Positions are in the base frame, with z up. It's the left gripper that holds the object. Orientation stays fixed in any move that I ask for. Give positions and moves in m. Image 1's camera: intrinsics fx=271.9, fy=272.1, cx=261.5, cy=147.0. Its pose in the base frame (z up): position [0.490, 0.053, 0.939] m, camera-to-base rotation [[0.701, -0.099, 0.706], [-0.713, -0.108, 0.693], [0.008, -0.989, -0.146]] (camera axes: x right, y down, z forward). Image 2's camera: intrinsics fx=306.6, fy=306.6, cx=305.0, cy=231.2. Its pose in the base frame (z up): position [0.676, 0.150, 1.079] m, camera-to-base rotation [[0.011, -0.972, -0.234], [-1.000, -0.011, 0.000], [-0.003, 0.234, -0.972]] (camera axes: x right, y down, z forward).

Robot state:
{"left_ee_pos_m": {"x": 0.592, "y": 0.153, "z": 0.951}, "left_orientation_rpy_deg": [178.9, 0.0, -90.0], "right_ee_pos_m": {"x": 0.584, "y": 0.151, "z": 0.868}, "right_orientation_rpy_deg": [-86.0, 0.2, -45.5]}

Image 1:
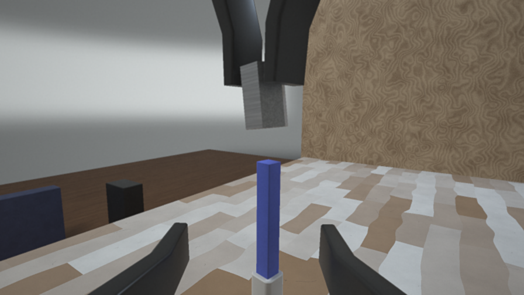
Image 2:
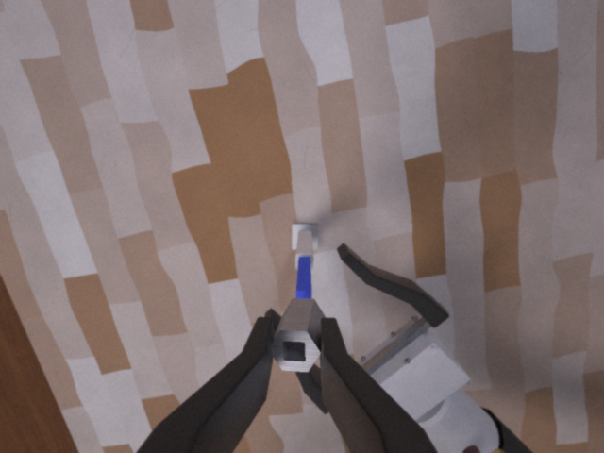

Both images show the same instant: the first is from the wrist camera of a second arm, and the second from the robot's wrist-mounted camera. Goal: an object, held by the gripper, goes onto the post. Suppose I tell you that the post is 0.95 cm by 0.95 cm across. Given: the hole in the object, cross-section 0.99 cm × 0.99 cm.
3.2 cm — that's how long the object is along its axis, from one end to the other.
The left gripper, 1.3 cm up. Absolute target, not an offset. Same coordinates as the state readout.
{"x": 0.592, "y": 0.153, "z": 0.964}
